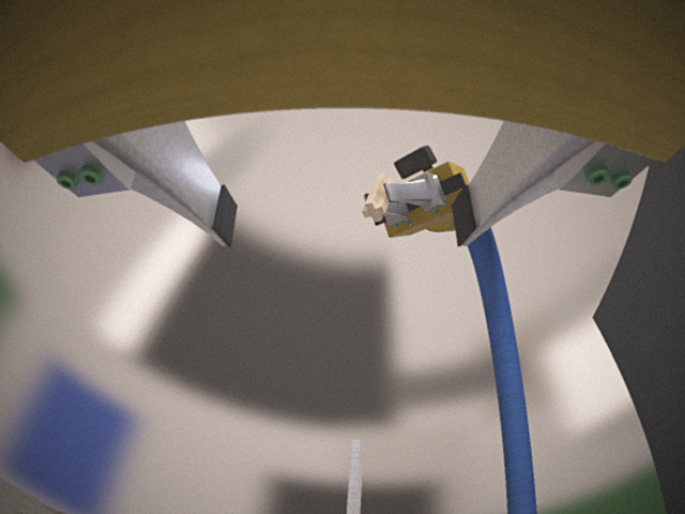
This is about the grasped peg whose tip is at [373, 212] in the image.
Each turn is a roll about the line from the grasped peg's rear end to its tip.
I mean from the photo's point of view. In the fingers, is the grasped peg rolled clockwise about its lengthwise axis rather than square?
yes
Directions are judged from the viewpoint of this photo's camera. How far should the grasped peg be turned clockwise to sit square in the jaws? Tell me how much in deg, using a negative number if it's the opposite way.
-12.3
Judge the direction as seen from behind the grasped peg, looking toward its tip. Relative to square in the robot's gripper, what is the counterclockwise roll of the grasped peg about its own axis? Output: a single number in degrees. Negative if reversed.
12.3
